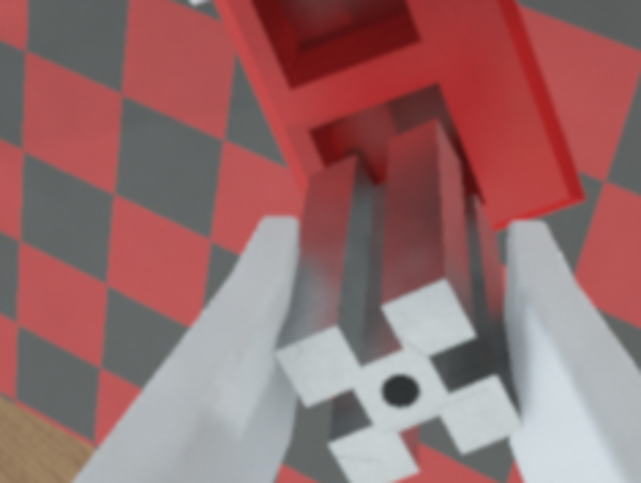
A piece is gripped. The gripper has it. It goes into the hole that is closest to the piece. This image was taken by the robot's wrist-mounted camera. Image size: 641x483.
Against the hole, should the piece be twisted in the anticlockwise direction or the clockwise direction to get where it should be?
clockwise

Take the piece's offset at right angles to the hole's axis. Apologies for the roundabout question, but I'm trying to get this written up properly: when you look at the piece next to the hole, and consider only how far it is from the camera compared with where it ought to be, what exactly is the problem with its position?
It's too far from the camera

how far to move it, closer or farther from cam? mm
closer, 1.6 mm

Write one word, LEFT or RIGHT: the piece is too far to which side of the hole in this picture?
RIGHT

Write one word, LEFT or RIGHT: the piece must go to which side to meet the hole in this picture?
LEFT

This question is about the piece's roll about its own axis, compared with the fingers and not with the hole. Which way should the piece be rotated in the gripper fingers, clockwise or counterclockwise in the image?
Clockwise

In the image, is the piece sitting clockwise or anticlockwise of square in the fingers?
anticlockwise
